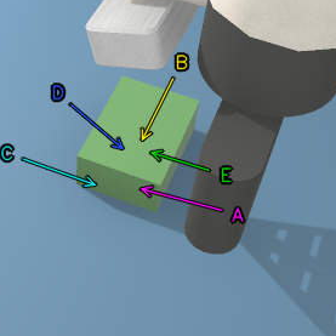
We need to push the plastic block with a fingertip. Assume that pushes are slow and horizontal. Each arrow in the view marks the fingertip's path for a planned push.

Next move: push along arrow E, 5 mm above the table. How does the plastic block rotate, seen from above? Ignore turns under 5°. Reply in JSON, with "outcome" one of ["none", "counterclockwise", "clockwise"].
{"outcome": "none"}

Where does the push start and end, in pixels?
From (209, 170) to (151, 152)
